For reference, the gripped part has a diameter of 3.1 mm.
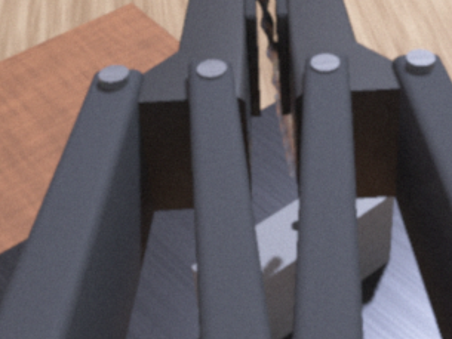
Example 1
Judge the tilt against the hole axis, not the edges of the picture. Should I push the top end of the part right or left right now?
Right
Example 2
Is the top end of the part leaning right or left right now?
Left
